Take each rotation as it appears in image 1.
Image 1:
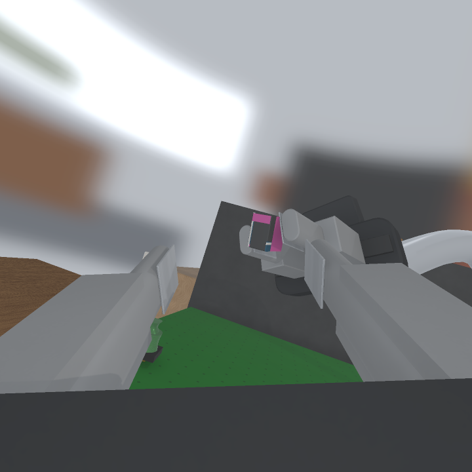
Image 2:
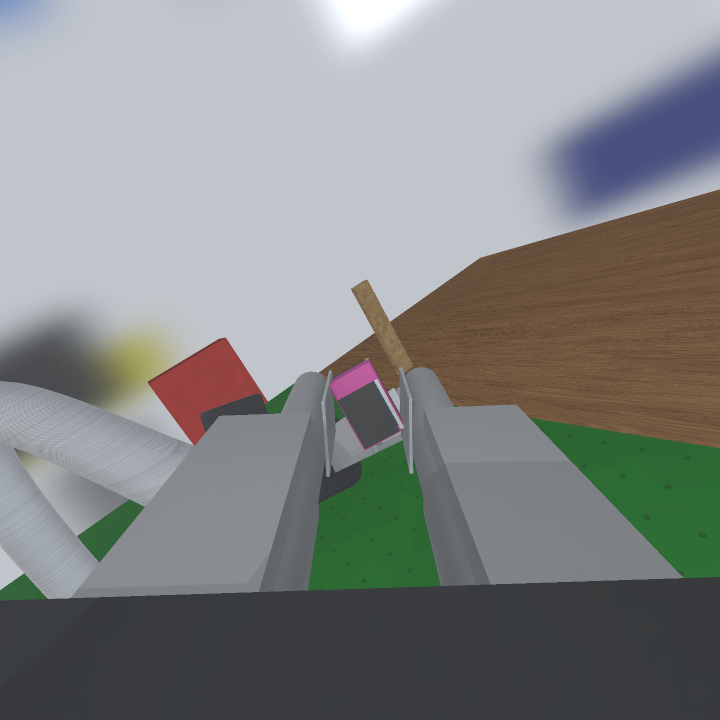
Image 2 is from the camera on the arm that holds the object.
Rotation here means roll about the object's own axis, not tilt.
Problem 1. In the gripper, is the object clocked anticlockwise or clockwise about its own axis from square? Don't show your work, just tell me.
Clockwise
